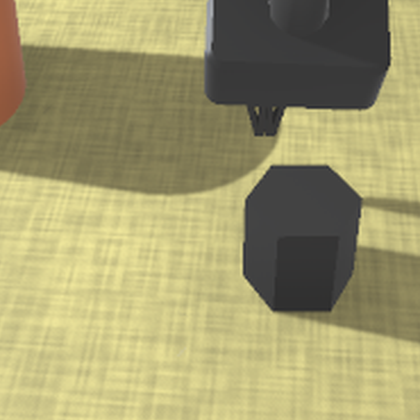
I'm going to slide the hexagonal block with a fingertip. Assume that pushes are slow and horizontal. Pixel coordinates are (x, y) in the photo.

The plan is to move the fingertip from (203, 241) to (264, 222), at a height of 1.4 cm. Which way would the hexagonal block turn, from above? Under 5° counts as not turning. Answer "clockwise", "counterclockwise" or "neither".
clockwise
